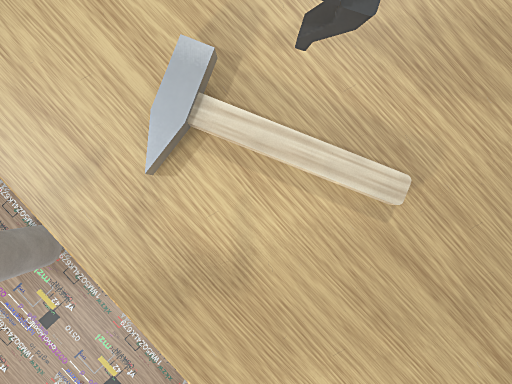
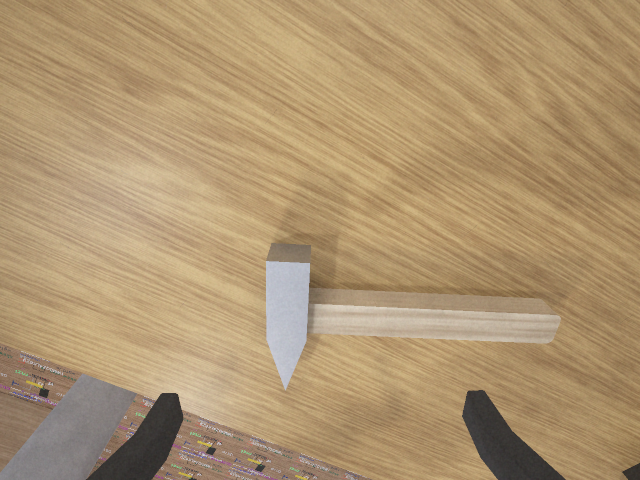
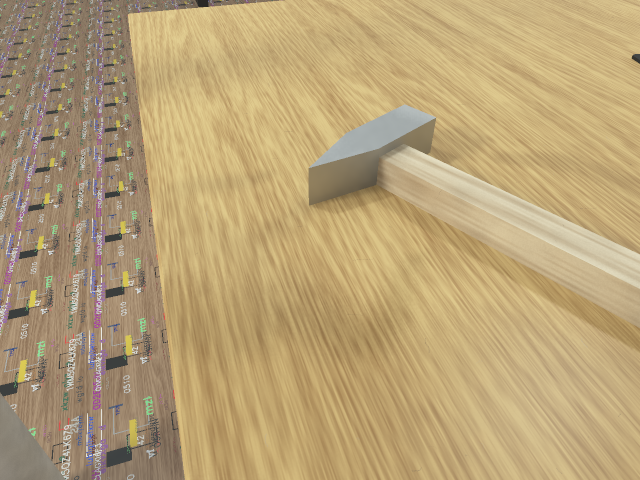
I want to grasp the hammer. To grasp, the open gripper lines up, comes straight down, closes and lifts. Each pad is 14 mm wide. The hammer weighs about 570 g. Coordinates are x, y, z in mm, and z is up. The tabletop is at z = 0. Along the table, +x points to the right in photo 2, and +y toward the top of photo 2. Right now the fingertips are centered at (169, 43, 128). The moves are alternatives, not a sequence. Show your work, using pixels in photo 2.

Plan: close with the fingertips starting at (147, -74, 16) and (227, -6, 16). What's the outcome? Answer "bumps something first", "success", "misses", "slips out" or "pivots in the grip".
Open fingertips: (294, 395) and (401, 325)
Their height above the table: 16 mm
Way in: a finger hits the hammer at (415, 330).
Answer: bumps something first

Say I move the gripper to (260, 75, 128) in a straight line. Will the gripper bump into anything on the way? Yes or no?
Path of the gripper's tip: (322, 405) to (595, 336)
Height above the table: 128 mm to 128 mm
Nothing is in the way.
Answer: No

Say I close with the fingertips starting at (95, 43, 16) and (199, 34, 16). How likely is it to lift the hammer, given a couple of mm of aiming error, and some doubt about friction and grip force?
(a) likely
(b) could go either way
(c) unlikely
Open fingertips: (210, 265) and (366, 276)
Their height above the table: 16 mm
Way in: clear.
The fingers overlap it by 12 mm from their tips.
Width at the pads: 27 mm
Once gripped, the pads press on it head-on.
Weight: about 570 g
Center of mass: (302, 308), 33 mm horizontally from the middle of where it's gripped
The pads can hold that.
Answer: a
